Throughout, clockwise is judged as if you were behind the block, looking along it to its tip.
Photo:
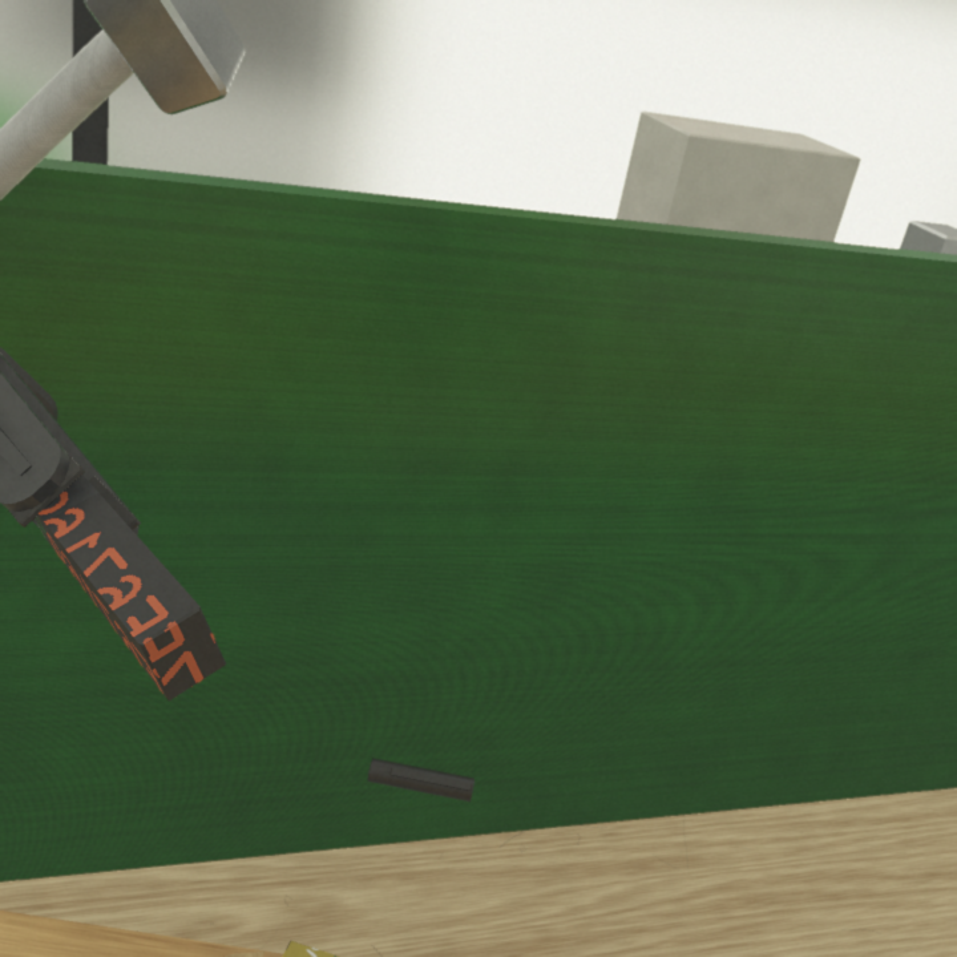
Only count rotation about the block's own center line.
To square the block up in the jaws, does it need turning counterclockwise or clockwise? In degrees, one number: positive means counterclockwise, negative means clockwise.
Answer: -17

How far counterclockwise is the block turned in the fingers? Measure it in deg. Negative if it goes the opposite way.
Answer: +17
